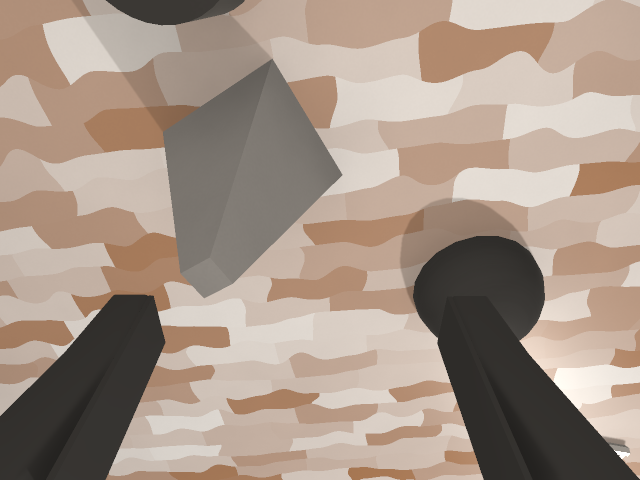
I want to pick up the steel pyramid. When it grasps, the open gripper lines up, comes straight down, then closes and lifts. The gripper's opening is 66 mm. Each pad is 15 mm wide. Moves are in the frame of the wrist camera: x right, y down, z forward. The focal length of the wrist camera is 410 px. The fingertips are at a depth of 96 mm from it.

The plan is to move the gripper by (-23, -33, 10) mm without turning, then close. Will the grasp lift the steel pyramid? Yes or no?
No

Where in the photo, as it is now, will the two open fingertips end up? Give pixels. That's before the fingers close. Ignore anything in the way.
(88, 185) and (343, 186)

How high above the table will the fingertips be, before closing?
63 mm

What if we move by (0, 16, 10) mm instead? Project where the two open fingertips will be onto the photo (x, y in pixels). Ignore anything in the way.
(175, 373) and (429, 374)

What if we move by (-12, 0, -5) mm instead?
(99, 323) and (395, 324)

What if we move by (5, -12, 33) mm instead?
(215, 261) and (424, 262)

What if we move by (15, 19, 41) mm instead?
(251, 352) and (448, 353)

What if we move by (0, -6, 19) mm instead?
(186, 284) and (422, 285)

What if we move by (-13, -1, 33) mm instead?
(158, 294) and (368, 295)
